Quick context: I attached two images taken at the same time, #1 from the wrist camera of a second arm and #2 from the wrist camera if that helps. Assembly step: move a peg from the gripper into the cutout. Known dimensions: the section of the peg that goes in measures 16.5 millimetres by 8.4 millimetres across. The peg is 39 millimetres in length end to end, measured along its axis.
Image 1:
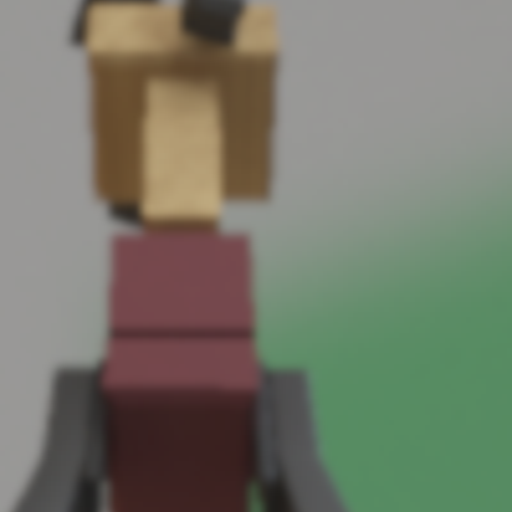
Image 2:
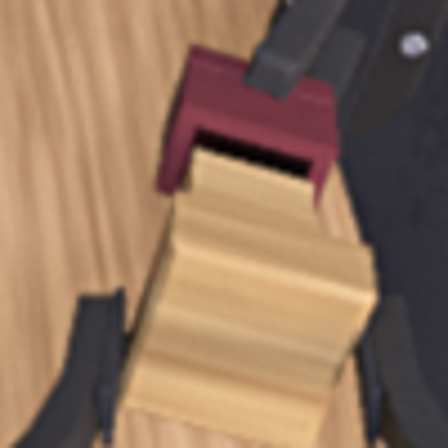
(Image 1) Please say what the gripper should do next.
It's lined up and straight, so guide it straight in.
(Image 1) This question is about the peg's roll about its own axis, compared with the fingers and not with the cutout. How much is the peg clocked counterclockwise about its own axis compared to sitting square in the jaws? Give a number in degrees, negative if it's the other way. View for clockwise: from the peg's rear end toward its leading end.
-18
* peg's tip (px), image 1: (182, 274)
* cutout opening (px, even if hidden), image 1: (181, 312)
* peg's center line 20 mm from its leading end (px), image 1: (182, 166)
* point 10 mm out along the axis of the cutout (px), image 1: (181, 253)
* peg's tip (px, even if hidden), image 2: (244, 191)
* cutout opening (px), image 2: (245, 171)
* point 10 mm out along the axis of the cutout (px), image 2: (244, 205)
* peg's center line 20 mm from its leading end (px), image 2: (242, 266)
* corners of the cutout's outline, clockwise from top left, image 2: (195, 125), (314, 160), (293, 215), (176, 181)
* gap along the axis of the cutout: 6.4 mm
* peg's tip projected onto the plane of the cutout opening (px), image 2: (244, 170)
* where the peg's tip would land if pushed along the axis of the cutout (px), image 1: (182, 313)
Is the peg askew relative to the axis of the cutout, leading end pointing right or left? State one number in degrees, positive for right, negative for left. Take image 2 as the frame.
0
